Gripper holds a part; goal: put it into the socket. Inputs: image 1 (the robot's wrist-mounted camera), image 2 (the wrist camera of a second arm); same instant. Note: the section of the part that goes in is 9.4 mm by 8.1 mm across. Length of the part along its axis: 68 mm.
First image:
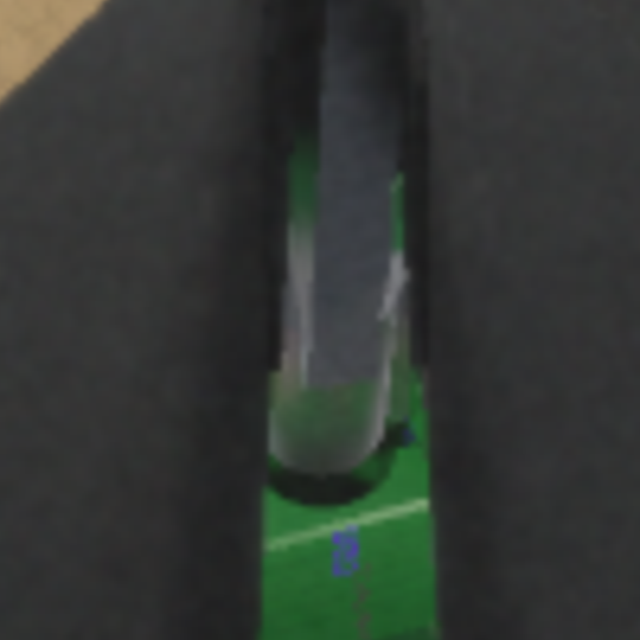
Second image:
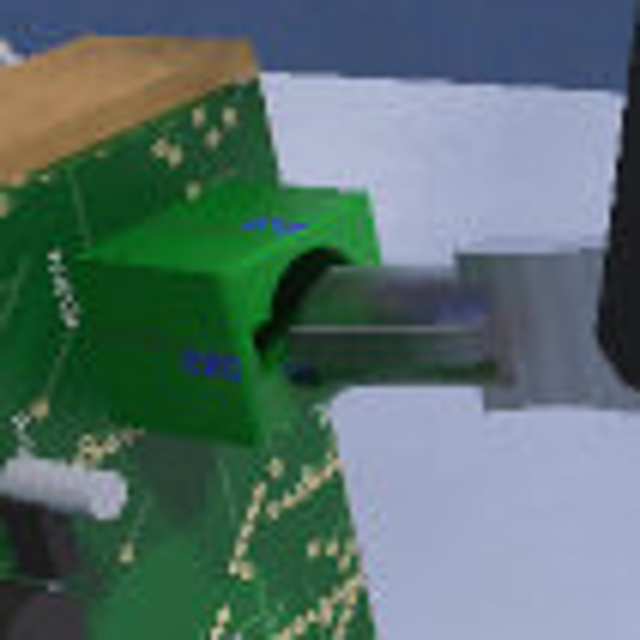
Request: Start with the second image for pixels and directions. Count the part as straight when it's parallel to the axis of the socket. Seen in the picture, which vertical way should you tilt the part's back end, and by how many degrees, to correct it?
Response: Down, 6°
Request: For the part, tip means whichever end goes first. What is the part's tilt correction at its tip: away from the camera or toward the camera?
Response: The tip needs 3° toward the camera.
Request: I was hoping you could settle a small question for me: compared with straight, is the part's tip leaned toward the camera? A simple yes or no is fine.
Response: No
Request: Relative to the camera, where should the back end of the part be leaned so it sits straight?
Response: Away from the camera
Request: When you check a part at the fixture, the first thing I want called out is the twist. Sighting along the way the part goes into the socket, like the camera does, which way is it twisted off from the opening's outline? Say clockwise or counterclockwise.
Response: clockwise
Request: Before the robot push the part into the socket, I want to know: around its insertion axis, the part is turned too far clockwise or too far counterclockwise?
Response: Too far clockwise
